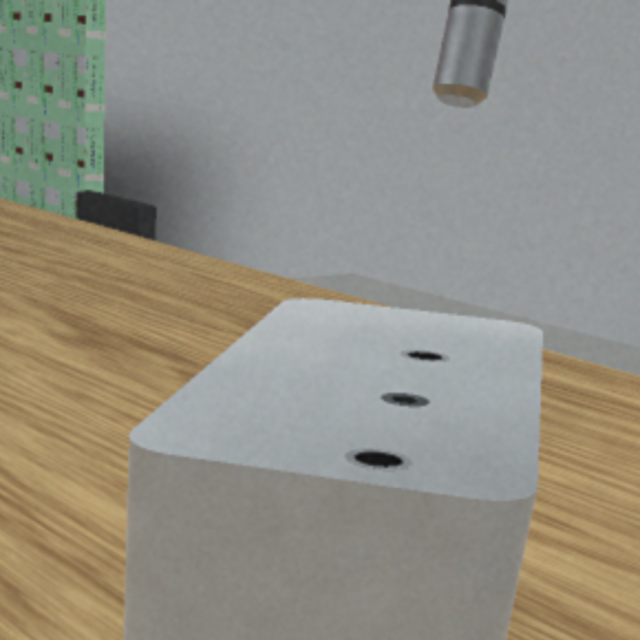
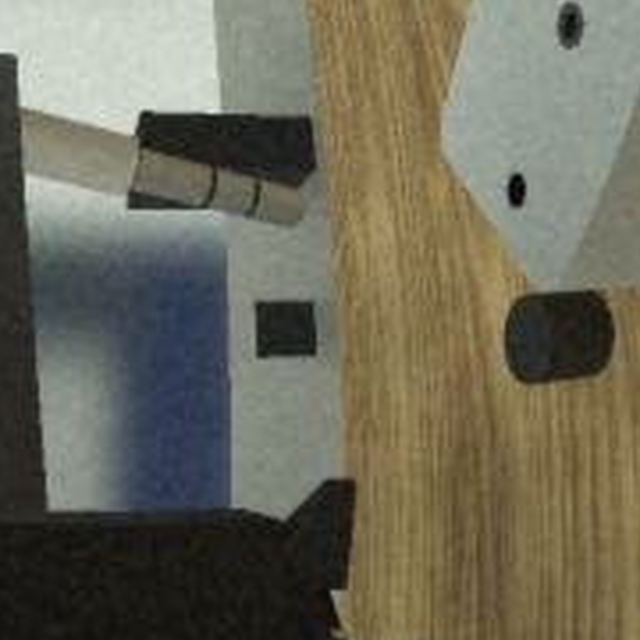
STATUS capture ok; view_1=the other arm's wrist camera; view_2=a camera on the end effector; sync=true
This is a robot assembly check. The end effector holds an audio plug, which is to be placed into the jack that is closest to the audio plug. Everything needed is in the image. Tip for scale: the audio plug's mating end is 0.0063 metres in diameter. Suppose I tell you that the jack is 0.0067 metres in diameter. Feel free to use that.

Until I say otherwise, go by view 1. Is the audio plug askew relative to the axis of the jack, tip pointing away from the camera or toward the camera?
toward
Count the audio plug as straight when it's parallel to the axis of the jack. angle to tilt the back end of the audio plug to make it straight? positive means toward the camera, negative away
+16°
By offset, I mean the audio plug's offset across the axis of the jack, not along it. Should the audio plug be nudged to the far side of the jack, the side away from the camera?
Yes
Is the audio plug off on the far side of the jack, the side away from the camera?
No
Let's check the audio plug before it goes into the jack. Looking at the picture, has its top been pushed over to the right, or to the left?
Right
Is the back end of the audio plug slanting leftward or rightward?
It slants rightward.
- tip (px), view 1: (457, 101)
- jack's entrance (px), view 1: (378, 459)
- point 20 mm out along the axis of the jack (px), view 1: (399, 307)
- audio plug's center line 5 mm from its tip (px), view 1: (467, 54)
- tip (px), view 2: (298, 210)
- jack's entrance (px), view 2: (516, 190)
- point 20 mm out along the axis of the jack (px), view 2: (422, 190)
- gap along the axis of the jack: 44 mm
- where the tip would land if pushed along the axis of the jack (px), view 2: (522, 209)
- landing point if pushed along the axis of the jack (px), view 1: (403, 466)
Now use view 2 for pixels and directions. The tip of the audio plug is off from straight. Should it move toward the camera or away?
toward
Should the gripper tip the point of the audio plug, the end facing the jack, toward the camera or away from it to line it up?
Toward the camera
